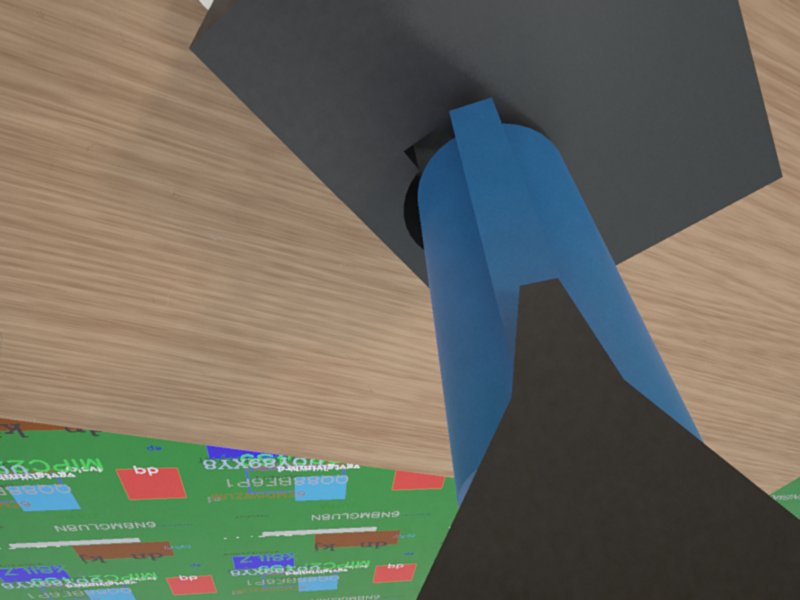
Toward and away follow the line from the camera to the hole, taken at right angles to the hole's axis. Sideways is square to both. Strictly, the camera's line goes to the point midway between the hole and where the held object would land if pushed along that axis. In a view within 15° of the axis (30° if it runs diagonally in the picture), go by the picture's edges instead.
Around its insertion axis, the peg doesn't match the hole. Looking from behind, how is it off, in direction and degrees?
Clockwise by 18°
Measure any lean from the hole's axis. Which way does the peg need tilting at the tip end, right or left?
Left
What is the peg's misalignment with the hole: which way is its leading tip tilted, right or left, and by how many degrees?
Right, 3 degrees
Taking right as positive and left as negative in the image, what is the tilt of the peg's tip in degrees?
3°
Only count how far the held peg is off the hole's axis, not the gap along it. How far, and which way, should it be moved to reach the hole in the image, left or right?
5.0 mm left
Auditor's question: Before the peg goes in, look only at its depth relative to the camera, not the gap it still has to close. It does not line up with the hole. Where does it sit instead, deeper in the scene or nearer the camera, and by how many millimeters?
Nearer the camera, 5.1 mm
